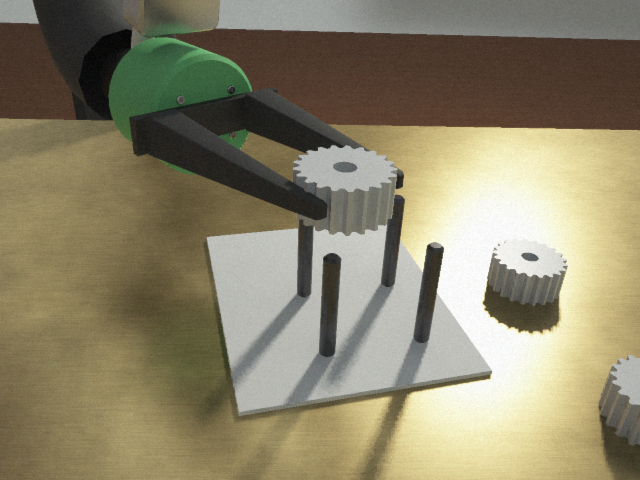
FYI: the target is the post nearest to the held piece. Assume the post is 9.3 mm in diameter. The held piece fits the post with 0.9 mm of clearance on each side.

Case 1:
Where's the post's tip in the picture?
[332, 256]
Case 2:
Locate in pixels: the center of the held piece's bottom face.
[342, 208]
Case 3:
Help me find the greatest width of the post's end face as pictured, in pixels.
12
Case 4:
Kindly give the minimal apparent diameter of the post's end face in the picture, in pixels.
6
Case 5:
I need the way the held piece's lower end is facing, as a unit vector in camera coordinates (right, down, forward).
[-0.04, 0.84, 0.54]
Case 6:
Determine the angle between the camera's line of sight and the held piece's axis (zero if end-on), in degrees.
60
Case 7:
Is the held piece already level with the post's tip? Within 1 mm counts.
no
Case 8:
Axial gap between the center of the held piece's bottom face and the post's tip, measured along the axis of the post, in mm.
28.4 mm
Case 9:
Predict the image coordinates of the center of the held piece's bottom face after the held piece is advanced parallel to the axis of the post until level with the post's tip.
[339, 258]
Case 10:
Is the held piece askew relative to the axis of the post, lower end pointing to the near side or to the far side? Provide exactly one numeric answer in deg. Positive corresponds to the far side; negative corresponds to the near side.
2
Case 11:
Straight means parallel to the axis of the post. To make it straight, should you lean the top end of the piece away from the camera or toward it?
away
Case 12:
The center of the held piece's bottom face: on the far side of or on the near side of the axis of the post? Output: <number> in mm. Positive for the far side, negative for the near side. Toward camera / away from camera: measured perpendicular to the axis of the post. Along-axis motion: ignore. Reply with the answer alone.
-2.1
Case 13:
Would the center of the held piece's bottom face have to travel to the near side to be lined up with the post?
no
